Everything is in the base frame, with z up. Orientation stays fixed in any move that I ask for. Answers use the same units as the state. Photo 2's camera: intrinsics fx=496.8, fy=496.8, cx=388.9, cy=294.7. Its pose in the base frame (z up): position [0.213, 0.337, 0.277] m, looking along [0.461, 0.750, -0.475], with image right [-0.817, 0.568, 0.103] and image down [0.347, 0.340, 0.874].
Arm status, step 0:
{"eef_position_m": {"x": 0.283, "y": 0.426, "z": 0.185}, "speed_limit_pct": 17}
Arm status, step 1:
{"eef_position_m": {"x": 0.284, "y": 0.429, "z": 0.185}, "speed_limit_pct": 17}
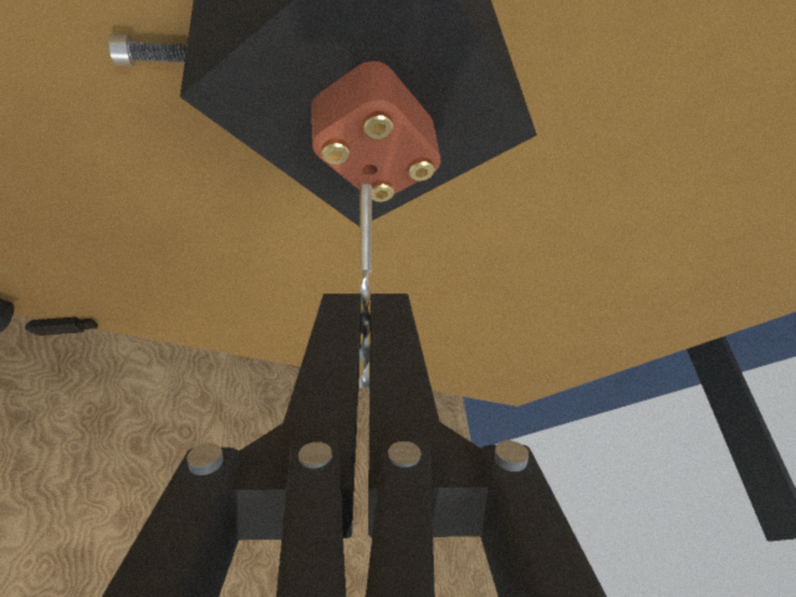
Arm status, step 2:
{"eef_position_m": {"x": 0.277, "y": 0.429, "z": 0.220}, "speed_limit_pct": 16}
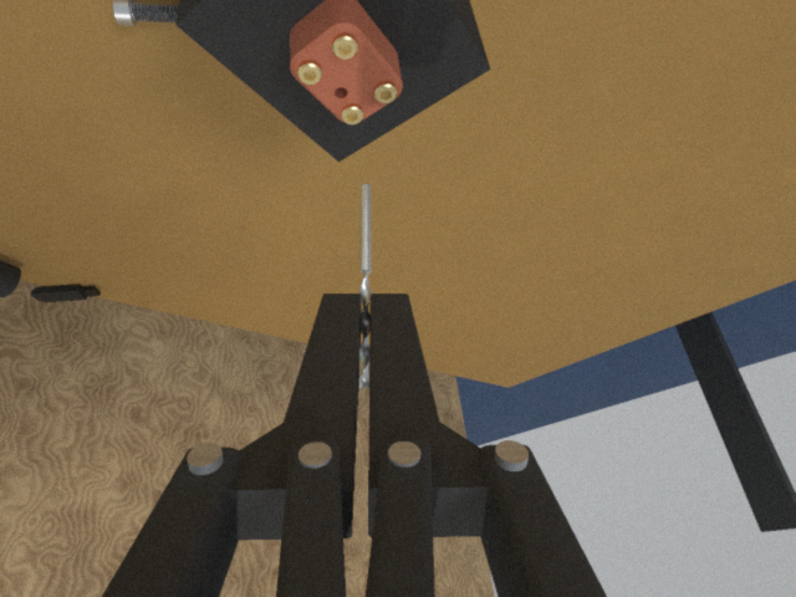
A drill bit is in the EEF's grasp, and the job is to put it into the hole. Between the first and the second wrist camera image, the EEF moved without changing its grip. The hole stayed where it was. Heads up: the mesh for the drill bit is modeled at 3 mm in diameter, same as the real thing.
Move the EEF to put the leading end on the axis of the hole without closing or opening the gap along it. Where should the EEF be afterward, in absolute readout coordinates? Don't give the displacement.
{"x": 0.281, "y": 0.427, "z": 0.220}
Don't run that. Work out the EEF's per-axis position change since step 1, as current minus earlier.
{"x": -0.007, "y": 0.000, "z": 0.035}
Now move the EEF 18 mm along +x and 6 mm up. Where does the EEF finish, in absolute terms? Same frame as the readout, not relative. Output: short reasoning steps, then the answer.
Now at {"x": 0.277, "y": 0.429, "z": 0.220}
Move by {"x": 0.018, "y": 0.000, "z": 0.006}
x: 0.277 + 0.018 = 0.295
y: 0.429 + 0.000 = 0.429
z: 0.220 + 0.006 = 0.226
Final answer: {"x": 0.295, "y": 0.429, "z": 0.226}
